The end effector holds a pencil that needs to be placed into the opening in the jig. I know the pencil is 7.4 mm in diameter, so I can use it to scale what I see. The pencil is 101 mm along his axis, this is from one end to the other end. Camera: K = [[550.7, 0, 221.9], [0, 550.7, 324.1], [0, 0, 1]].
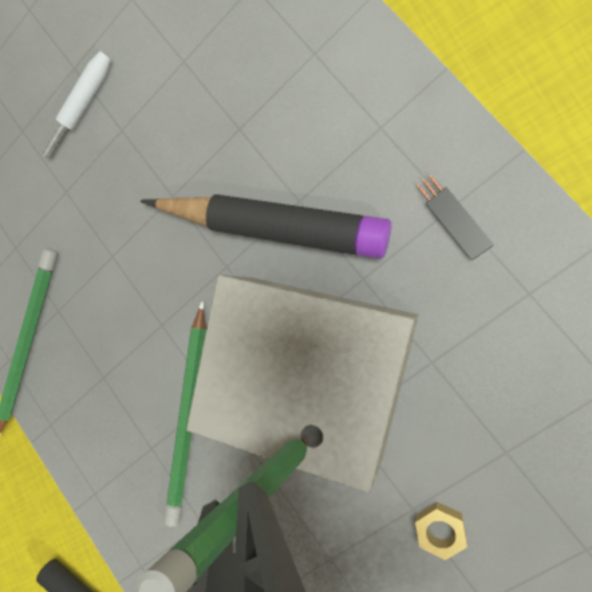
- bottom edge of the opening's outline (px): [311, 447]
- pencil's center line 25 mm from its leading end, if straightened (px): [285, 461]

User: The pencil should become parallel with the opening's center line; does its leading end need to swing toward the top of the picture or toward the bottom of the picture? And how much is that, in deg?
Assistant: down, 1°
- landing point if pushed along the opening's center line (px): [305, 440]

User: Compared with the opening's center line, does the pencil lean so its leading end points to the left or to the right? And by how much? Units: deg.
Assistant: right, 1°

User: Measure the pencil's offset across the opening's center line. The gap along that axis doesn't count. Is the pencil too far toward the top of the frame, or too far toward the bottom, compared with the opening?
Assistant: Too far toward the bottom

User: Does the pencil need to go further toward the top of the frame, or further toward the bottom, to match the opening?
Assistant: Further toward the top
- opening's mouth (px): [311, 436]
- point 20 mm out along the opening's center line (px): [297, 452]
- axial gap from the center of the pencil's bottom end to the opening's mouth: 0.0002 m
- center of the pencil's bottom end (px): [305, 440]
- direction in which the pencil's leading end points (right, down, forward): [0.39, -0.06, 0.92]
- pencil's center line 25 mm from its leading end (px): [284, 462]
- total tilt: 1°
